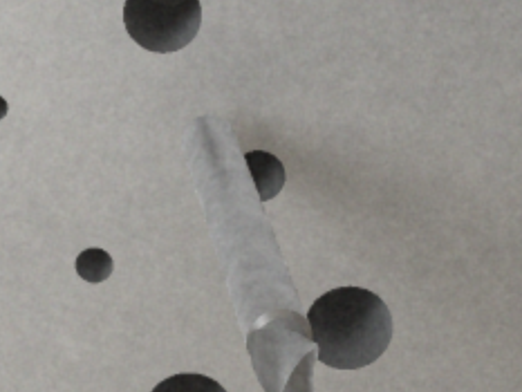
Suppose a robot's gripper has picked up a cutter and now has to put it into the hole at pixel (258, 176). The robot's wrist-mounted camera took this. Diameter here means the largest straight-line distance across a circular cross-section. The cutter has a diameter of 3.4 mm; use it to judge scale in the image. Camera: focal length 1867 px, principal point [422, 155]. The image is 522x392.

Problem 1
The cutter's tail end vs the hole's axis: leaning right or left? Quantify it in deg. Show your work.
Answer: Leading end at [207, 137]
30 mm back along its center line: [289, 367]
If it were straight, that would be at [200, 307]
The difference has a component of 88.5 px right
At about 20.86 px/mm, that's 88.5 / 20.86 = 4.2 mm
Its tail end leans asin(4.2 / 30) = 8° that way, so its leading end points left
Answer: Right, 8°
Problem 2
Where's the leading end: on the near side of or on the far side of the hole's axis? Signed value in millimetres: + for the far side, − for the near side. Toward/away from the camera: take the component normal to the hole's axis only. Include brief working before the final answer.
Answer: Leading end at [207, 137], hole at [258, 176]
Gap along the axis ≈ 4.1 mm
Pushed straight in, it lands at [208, 120]
Its miss has a component of 56.4 px to the near side
Scale that way ≈ 14.67 px/mm
Offset = 56.4 / 14.67 = 3.8 mm
Answer: -3.8
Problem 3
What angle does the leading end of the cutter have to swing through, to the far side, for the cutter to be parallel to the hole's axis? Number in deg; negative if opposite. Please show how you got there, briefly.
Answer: If it were straight, the cutter would be seen about 16° from end-on
It's seen about 23° from end-on
Its tail end leans 23 - 16 = 7° to the far side, so its leading end points to the near side
Answer: 7
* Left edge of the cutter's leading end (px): [180, 139]
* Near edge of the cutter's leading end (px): [207, 112]
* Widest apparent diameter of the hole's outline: 55 px
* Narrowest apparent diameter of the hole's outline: 52 px
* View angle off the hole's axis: 17°
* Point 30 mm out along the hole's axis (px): [267, 348]
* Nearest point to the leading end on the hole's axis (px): [259, 195]
